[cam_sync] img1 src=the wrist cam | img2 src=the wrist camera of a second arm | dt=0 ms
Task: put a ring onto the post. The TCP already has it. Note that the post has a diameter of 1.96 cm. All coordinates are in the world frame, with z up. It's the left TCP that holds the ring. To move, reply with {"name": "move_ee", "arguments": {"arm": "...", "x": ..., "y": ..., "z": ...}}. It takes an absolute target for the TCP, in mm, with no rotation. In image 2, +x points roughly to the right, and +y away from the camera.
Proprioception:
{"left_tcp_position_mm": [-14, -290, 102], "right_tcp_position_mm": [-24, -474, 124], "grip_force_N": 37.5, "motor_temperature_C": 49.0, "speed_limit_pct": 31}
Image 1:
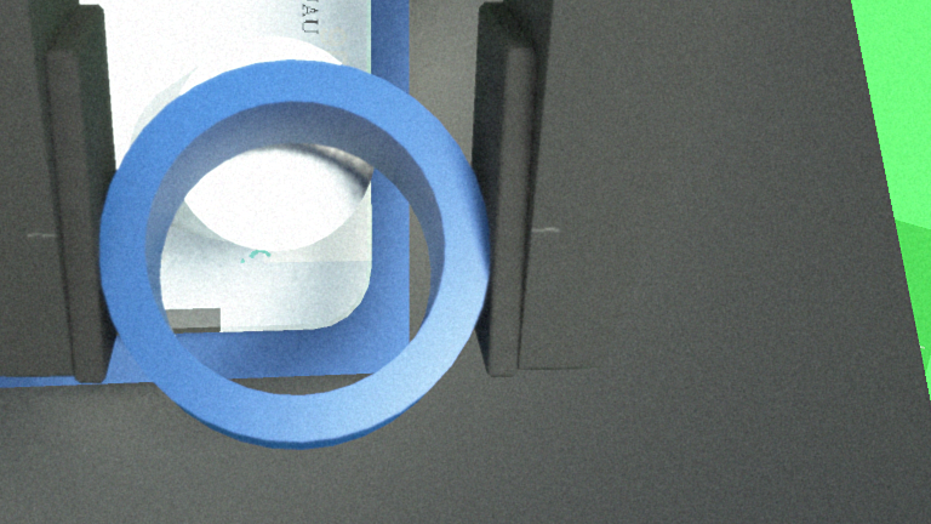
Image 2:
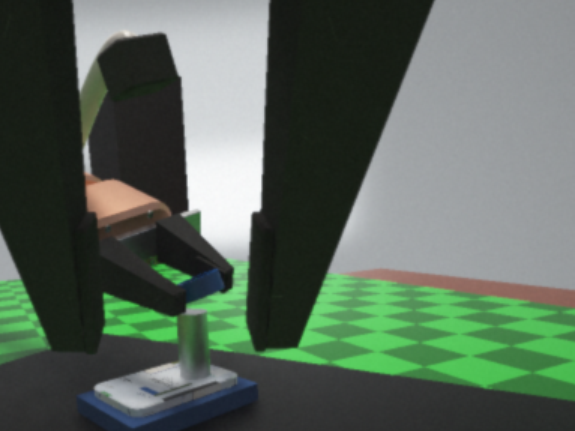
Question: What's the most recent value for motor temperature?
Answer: 49.0 C
